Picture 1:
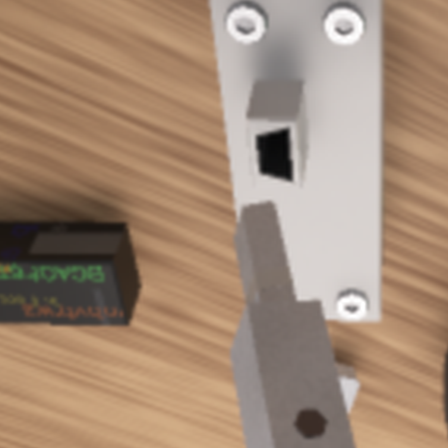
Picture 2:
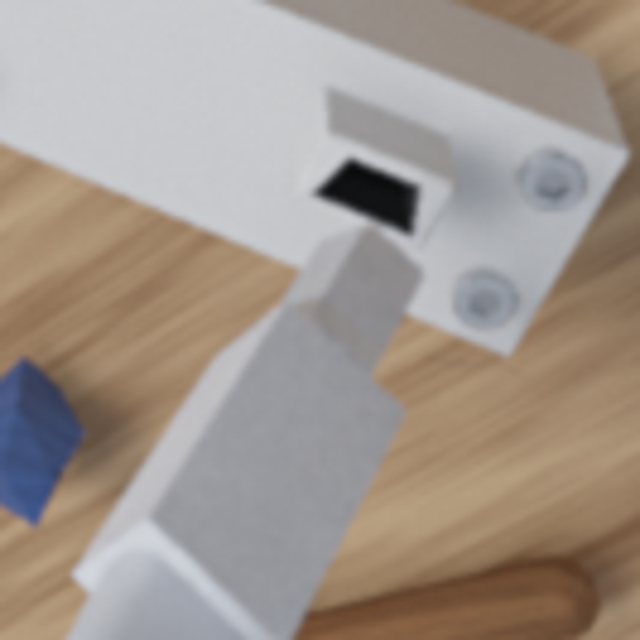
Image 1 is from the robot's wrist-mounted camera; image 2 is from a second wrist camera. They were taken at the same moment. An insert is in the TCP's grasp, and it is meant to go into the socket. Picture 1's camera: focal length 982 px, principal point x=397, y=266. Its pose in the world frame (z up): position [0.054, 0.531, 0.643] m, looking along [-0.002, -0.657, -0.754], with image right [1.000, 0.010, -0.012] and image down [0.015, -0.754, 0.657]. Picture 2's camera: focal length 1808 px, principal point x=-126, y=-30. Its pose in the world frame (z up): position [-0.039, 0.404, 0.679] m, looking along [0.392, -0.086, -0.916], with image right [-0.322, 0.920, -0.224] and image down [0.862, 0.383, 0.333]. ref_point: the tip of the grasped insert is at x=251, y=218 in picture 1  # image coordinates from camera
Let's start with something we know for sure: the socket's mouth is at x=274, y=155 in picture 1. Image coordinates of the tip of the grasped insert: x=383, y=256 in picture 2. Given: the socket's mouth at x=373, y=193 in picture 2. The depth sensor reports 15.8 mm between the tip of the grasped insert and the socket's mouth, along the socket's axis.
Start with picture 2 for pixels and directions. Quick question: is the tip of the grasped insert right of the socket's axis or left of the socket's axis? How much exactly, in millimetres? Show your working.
Tip at x=383, y=256, socket at x=373, y=193
Gap along the axis ≈ 15.8 mm
Pushed straight in, it lands at x=377, y=178
Its miss has a component of 5.0 px right
Scale that way ≈ 10.64 px/mm
Offset = 5.0 / 10.64 = 0.5 mm
Answer: right, 0.5 mm
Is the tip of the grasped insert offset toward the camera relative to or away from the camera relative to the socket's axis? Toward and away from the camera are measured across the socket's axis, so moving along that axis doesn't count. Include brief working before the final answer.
Picture 2: tip at x=383, y=256, socket at x=373, y=193
Picture 1: tip at x=251, y=218, socket at x=274, y=155
Let g be the gap along the axis, d the offset away from picture 2's camera, and s the offset to the right in picture 2
s ≈ 0.5 mm
In picture 2 it looks 5.5 mm out along the axis: 0.44 g + 0.9 d = 5.5
In picture 1 it looks 9.7 mm out along the axis: 0.58 g - 0.53 d - 0.62 s = 9.7
Solving: g = 15.8 mm, d = -1.6 mm
Answer: toward
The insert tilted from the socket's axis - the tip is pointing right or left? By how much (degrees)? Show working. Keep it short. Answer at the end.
Tip at x=383, y=256
30 mm back along its center line: x=258, y=469
If it were straight, that would be at x=396, y=450
The difference has a component of 140.7 px left
At about 13.63 px/mm, that's 140.7 / 13.63 = 10.3 mm
Its back end leans asin(10.3 / 30) = 20° that way, so its tip points right
Answer: right, 20 degrees
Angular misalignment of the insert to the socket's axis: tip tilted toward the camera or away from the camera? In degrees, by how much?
toward, 6 degrees
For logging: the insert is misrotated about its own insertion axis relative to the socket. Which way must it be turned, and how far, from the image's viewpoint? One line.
counterclockwise 16 degrees
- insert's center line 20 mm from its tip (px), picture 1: x=275, y=332
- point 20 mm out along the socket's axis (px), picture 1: x=259, y=234
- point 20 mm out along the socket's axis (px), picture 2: x=380, y=295
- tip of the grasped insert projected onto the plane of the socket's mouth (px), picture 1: x=264, y=156
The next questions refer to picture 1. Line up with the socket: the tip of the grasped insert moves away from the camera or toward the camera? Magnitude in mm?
toward, 0.7 mm
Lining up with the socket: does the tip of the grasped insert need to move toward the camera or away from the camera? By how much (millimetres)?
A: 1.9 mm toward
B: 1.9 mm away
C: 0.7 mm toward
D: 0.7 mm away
C
